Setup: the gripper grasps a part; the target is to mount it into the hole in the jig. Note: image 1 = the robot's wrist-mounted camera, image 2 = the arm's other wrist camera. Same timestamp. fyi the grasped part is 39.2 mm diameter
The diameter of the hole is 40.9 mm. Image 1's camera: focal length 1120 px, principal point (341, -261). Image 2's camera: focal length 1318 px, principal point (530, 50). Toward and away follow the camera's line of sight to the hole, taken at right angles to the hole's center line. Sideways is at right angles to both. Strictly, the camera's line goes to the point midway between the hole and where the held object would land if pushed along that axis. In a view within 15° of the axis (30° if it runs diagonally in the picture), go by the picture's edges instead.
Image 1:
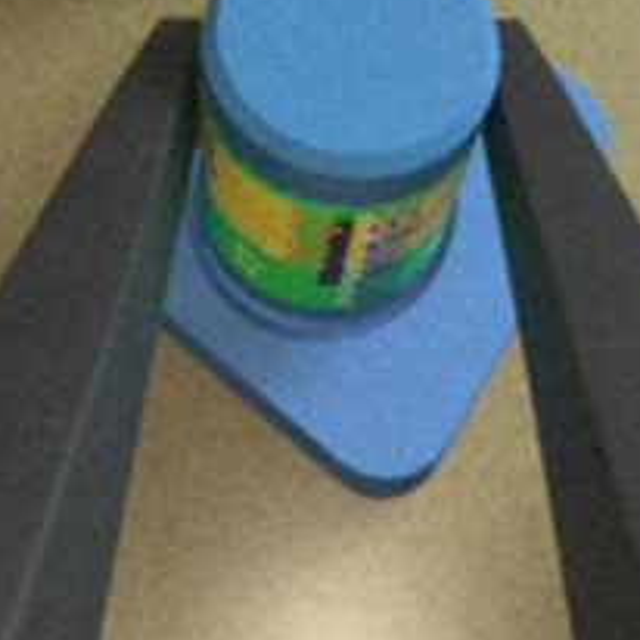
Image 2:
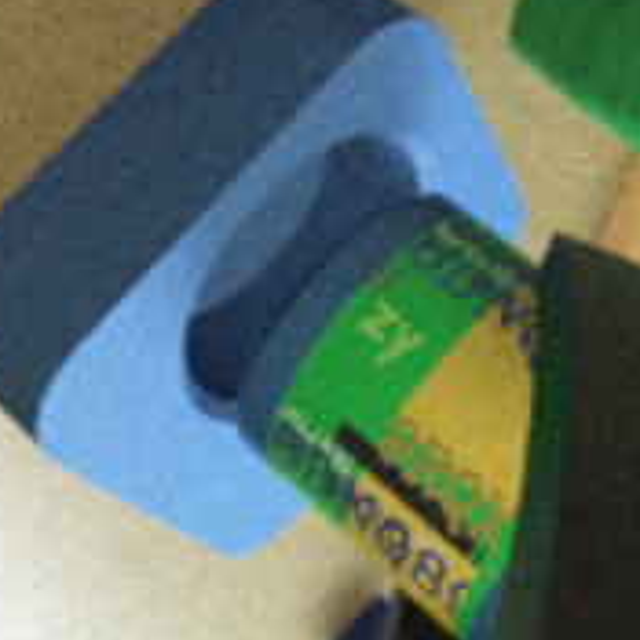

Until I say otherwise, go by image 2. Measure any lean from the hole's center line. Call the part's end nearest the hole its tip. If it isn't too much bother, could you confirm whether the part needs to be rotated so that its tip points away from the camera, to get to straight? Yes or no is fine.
Yes
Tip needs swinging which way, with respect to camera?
Away from the camera.
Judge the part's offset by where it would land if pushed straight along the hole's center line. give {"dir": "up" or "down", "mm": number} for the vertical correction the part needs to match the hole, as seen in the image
{"dir": "up", "mm": 1.6}
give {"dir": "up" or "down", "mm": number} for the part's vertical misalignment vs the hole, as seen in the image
{"dir": "down", "mm": 1.6}
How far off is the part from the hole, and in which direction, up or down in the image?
1.6 mm down
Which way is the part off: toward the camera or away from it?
Toward the camera, 2.7 mm.
